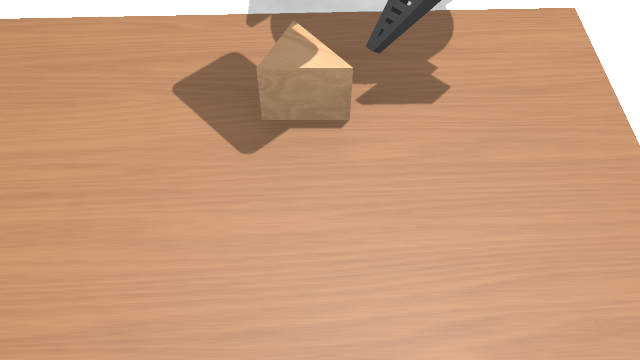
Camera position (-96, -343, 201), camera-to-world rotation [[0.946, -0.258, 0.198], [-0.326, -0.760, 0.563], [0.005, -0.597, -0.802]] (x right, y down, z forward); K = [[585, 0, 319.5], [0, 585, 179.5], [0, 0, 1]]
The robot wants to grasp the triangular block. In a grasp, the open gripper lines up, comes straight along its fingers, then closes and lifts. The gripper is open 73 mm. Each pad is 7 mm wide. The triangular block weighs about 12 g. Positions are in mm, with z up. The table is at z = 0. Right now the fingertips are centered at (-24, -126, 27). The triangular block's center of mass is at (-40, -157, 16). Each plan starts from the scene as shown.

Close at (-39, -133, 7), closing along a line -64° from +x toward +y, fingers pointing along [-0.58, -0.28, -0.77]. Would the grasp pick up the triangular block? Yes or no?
No

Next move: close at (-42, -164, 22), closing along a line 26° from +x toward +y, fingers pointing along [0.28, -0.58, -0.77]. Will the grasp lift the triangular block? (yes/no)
yes
